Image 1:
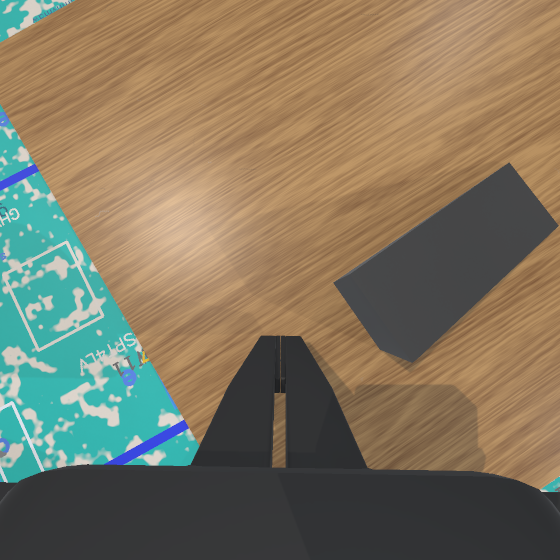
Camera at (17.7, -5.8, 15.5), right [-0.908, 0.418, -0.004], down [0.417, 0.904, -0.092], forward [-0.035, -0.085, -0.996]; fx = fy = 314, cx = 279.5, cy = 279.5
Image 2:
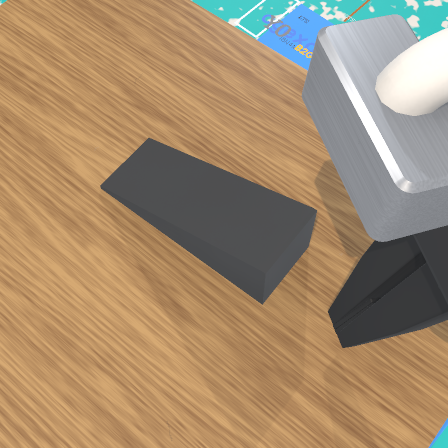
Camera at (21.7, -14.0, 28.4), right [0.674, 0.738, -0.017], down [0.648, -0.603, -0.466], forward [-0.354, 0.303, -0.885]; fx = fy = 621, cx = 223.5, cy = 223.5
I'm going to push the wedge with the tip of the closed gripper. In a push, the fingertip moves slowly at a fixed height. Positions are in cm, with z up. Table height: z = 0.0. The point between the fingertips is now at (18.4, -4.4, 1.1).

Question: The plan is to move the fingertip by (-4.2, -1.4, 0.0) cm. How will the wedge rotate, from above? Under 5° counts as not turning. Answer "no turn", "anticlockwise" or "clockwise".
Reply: clockwise

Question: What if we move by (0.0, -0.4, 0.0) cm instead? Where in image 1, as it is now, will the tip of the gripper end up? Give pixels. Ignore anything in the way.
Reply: (277, 334)

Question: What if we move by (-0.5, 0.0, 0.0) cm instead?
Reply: (290, 337)

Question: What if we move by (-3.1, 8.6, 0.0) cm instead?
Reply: (429, 495)

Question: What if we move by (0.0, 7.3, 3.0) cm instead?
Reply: (371, 550)
